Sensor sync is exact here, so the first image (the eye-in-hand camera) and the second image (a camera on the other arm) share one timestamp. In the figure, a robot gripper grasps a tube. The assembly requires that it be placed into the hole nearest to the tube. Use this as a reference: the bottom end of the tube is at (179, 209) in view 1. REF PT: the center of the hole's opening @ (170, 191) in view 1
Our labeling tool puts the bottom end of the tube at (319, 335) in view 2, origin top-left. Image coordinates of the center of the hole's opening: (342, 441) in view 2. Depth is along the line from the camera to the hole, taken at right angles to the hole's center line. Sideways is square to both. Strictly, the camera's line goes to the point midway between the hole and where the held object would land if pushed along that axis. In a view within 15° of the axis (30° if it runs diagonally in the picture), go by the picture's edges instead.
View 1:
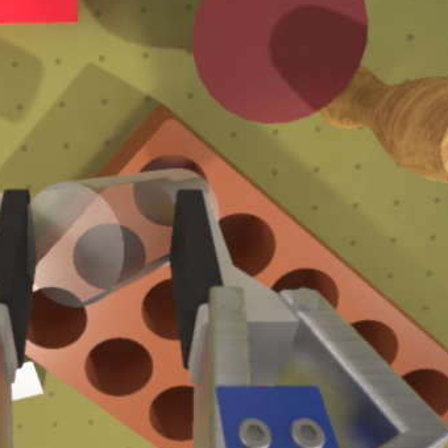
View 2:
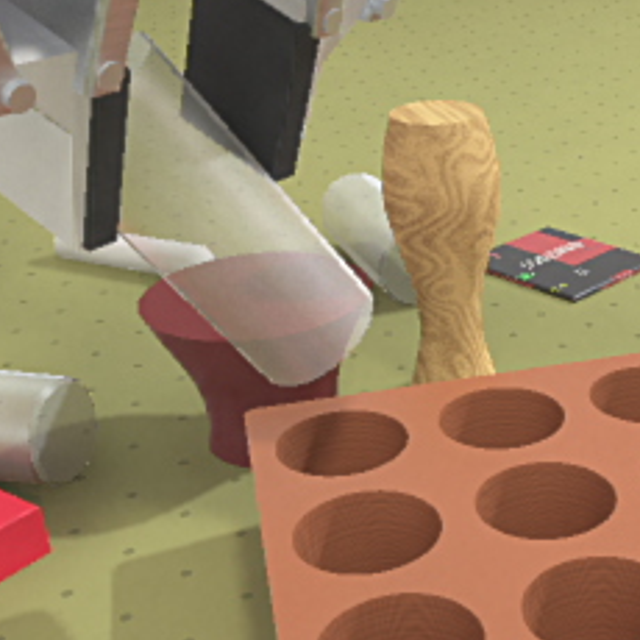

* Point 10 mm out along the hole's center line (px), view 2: (337, 402)
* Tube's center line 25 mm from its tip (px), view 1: (148, 219)
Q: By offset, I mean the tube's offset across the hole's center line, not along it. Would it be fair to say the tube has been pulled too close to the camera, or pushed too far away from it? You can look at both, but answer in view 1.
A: pulled
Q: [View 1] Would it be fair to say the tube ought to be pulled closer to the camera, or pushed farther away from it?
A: pushed
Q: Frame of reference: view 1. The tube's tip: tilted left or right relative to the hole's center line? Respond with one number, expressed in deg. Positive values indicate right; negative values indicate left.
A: 23
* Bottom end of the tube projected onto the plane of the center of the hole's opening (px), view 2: (333, 439)
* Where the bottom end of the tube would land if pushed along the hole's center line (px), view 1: (170, 185)
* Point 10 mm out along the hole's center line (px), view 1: (174, 200)
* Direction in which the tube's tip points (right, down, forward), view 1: [0.50, -0.02, 0.87]
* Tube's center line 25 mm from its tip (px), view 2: (244, 256)
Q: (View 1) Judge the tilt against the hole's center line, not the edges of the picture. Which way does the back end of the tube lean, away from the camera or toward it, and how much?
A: Toward the camera, 24 degrees.
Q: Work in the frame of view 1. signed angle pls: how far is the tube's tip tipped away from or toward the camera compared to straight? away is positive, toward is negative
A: +24°
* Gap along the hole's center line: 26 mm
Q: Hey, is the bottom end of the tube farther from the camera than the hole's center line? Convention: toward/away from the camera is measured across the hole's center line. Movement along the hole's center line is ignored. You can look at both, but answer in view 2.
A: Yes
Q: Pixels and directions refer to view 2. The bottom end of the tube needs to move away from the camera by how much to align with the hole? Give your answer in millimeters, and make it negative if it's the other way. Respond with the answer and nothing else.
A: -1
